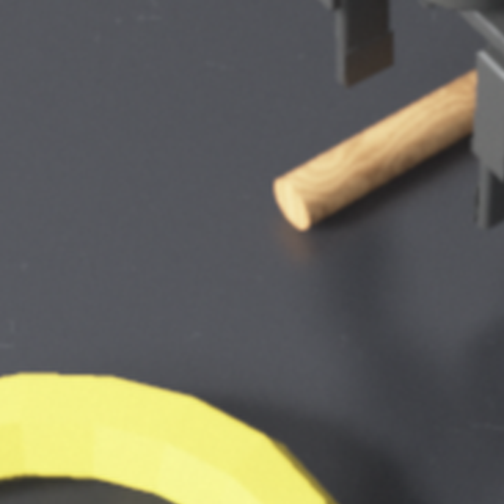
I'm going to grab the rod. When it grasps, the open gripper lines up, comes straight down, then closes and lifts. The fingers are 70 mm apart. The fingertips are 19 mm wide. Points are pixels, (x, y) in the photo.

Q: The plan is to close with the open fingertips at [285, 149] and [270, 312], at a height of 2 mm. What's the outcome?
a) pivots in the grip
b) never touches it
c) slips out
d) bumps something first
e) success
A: c
